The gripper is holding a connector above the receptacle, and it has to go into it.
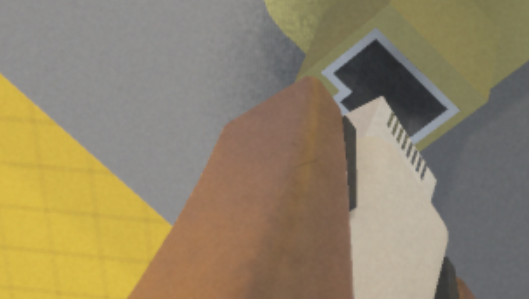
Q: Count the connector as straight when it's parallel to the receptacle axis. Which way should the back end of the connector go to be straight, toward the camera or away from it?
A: Away from the camera, by 7°.
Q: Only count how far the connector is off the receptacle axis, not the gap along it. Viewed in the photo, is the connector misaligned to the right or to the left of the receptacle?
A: Right
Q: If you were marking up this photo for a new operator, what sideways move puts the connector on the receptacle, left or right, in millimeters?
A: Left, 1.3 mm
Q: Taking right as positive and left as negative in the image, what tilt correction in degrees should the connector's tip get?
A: -2°
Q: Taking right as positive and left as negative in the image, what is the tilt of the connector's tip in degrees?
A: 2°
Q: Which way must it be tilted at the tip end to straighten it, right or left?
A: left
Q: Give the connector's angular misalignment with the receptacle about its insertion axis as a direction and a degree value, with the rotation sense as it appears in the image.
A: clockwise 12 deg
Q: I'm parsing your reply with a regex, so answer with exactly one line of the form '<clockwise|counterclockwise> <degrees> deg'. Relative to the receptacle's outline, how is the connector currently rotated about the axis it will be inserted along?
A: clockwise 12 deg
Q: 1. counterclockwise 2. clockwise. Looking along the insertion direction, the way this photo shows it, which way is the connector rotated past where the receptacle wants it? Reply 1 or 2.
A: 2
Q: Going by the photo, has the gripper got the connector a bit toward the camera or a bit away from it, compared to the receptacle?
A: A bit away from the camera, 0.8 mm.
